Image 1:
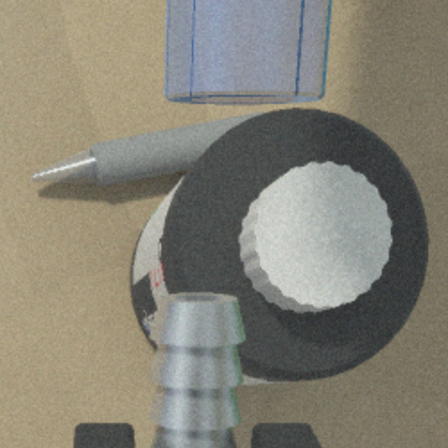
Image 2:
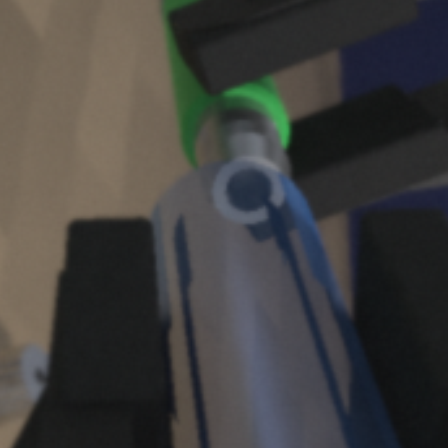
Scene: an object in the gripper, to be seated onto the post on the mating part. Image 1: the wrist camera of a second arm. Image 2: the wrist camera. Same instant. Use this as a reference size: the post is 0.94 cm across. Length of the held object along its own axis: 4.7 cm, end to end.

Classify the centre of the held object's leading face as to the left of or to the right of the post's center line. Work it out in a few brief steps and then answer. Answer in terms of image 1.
Leading end at [243, 100], post at [198, 297]
Gap along the axis ≈ 17.7 mm
Pushed straight on, it lands at [233, 294]
Its miss has a component of 34.9 px to the right
Scale that way ≈ 10.31 px/mm
Offset = 34.9 / 10.31 = 3.4 mm
Answer: Right
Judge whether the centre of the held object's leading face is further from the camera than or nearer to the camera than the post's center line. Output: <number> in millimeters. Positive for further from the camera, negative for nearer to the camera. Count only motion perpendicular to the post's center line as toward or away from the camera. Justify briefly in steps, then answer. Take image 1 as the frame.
Image 1: leading end at [243, 100], post at [198, 297]
Image 2: leading end at [229, 237], post at [249, 190]
Let g be the gap along the axis, d the offset away from image 1's camera, and s the offset to the right in image 1
s ≈ 3.4 mm
In image 1 it looks 18.0 mm out along the axis: 0.99 g + 0.13 d = 18.0
In image 2 it looks -2.6 mm across the axis (right is positive): -1.0 d + 0.07 s = -2.6
Solving: g = 17.8 mm, d = 2.8 mm
Answer: 2.8
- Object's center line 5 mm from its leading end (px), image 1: [246, 39]
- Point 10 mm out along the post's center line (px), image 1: [202, 188]
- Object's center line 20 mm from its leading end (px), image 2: [254, 347]
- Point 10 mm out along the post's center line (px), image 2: [259, 230]
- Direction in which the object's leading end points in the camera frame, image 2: [-0.02, -0.46, 0.89]
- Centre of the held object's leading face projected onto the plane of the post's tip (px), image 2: [214, 164]
